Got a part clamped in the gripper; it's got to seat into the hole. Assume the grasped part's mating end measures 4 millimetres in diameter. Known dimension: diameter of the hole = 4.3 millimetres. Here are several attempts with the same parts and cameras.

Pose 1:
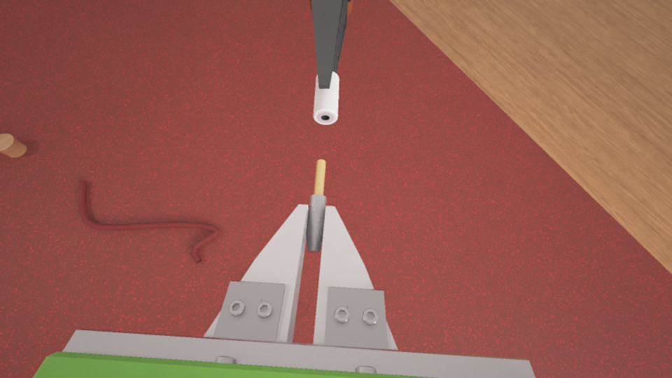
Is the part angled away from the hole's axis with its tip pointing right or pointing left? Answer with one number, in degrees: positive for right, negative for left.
1
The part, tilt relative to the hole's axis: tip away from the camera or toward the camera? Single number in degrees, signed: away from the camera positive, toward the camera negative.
2
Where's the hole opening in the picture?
[325, 117]
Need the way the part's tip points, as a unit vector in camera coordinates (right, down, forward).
[0.06, -0.92, 0.40]

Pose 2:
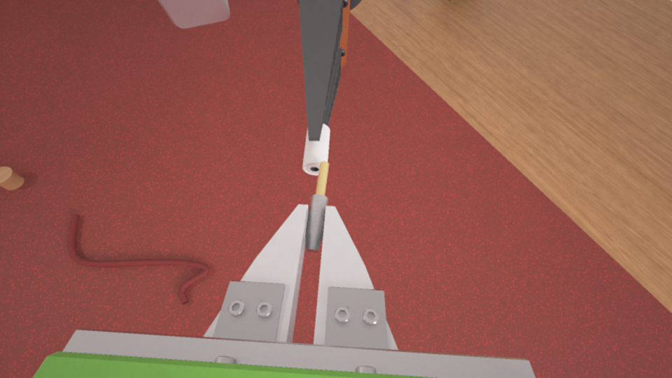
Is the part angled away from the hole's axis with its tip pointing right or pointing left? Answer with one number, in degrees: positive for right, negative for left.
3
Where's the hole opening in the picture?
[314, 169]
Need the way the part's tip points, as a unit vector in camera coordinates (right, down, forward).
[0.11, -0.89, 0.45]

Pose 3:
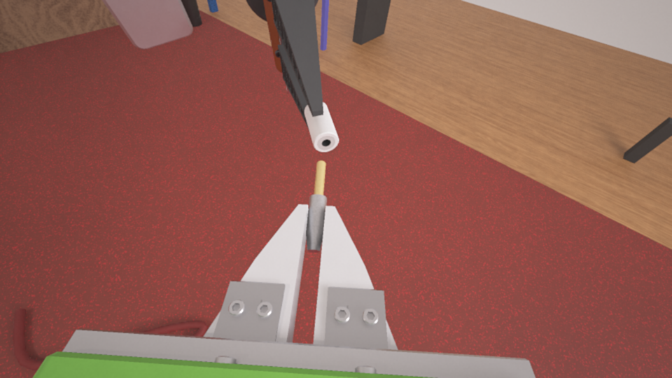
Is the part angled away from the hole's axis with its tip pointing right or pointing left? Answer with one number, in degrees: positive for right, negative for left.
18
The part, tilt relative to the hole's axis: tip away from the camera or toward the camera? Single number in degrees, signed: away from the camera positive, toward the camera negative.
-6
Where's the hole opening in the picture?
[326, 142]
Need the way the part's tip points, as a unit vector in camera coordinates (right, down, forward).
[0.06, -0.89, 0.45]

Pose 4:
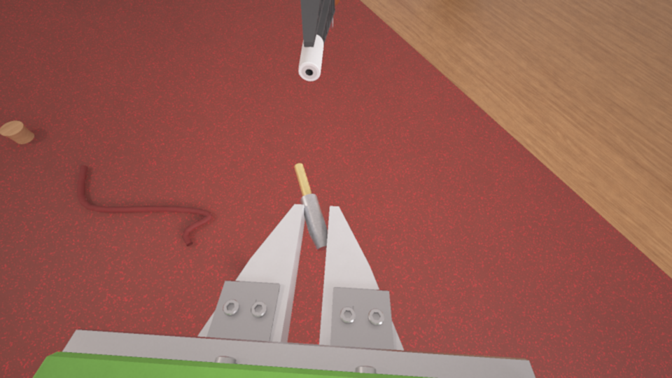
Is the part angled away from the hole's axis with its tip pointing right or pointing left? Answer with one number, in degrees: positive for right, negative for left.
-19
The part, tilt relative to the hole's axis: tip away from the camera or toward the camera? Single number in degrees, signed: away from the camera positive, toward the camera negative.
6
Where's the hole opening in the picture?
[309, 72]
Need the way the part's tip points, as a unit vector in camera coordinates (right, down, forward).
[-0.29, -0.84, 0.47]

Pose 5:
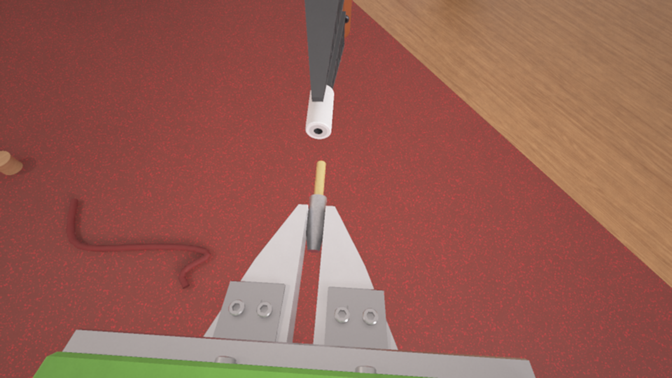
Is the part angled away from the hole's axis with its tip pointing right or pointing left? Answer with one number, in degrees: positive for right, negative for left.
0
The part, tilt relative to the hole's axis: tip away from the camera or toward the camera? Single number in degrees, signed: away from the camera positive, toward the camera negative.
0
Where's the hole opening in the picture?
[318, 131]
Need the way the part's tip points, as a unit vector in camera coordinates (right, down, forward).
[0.06, -0.89, 0.45]

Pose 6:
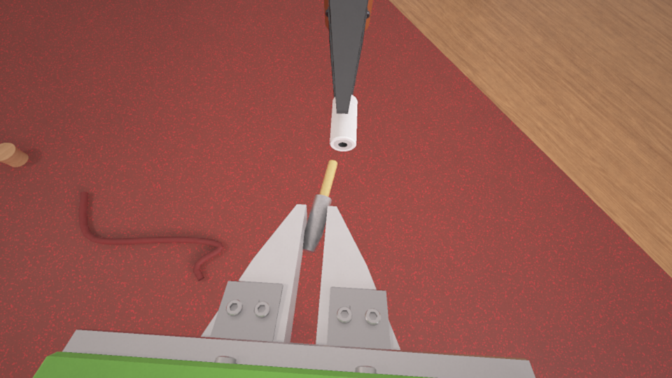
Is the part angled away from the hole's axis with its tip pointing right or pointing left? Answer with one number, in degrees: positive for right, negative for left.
11
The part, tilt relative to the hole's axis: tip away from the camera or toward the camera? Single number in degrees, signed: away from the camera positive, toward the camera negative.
0
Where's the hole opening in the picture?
[342, 144]
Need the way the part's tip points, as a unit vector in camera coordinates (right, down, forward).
[0.24, -0.90, 0.36]

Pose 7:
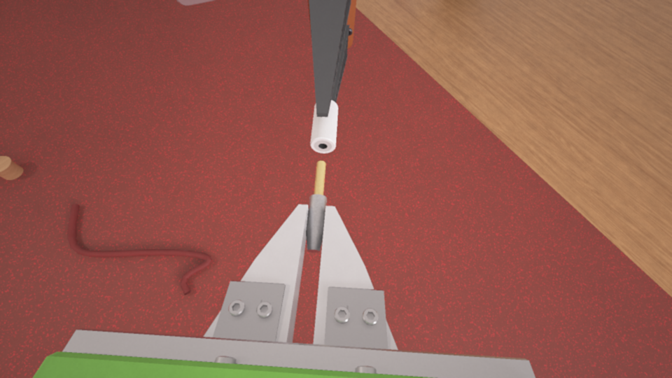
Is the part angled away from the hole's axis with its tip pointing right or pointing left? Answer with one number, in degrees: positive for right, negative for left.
0
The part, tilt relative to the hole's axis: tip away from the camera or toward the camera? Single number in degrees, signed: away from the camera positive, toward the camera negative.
0
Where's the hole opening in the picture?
[322, 146]
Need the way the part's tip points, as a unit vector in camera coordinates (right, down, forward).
[0.06, -0.89, 0.45]
